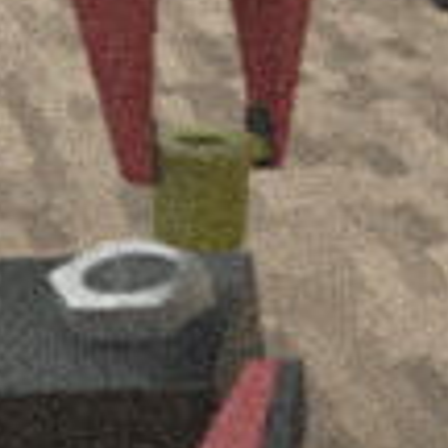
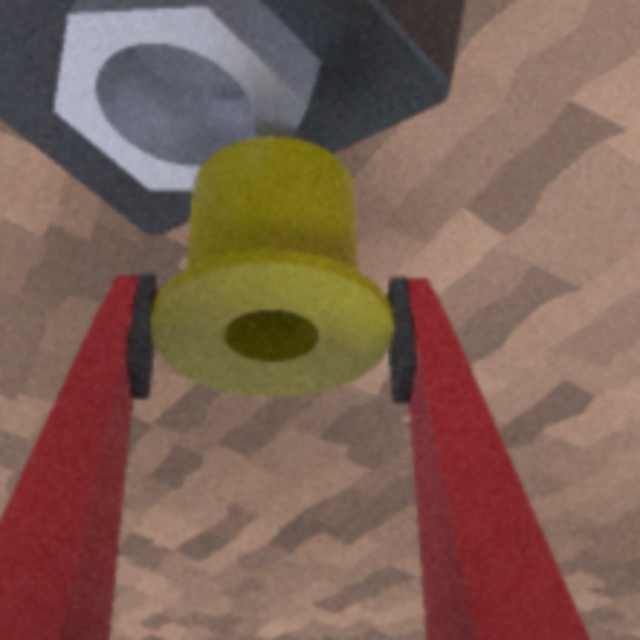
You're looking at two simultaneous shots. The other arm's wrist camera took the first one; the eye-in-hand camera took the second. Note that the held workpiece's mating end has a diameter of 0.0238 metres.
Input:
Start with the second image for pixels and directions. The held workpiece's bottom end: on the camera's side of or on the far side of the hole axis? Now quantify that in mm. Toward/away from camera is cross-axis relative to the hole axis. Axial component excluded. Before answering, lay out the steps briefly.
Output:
The second image: leading end at [273, 194], hole at [174, 108]
The first image: leading end at [199, 239], hole at [129, 272]
Let g be the gap along the axis, d the offset away from the second image's camera, and s the offset to the right in the second image
s ≈ 17.8 mm
In the second image it looks 5.8 mm out along the axis: 0.74 g + 0.67 d - 0.06 s = 5.8
In the first image it looks 5.5 mm out along the axis: 0.9 g - 0.42 d + 0.11 s = 5.5
Solving: g = 5.8 mm, d = 3.9 mm
So: 3.9 mm to the far side
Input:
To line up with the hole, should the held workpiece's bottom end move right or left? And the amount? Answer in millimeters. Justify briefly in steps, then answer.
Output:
Leading end at [273, 194], hole at [174, 108]
Gap along the axis ≈ 5.7 mm
Pushed straight in, it lands at [281, 166]
Its miss has a component of 119.9 px right
Scale that way ≈ 6.73 px/mm
Offset = 119.9 / 6.73 = 17.8 mm
So: 17.8 mm left
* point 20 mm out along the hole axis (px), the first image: [115, 198]
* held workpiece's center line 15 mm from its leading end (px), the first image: [200, 180]
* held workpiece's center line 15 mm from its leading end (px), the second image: [272, 275]
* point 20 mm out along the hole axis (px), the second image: [133, 211]
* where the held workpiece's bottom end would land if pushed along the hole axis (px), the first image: [202, 259]
